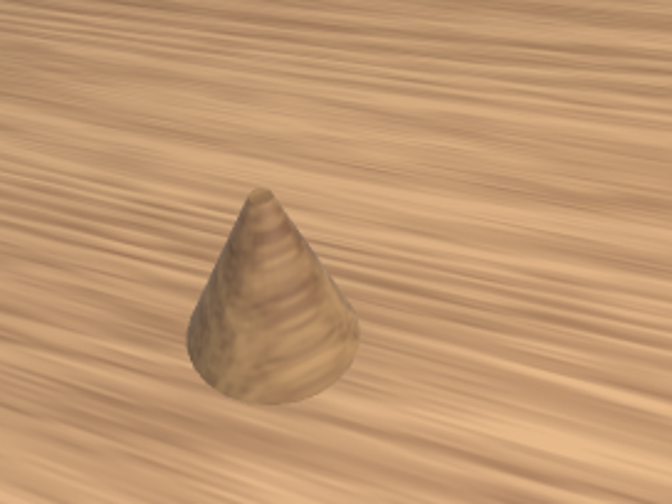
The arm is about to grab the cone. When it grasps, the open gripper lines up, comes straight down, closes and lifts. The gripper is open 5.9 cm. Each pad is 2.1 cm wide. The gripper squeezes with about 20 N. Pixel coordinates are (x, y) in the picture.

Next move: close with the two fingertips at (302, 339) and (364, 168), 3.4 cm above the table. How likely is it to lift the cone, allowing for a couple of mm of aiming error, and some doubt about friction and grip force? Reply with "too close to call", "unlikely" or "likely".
unlikely
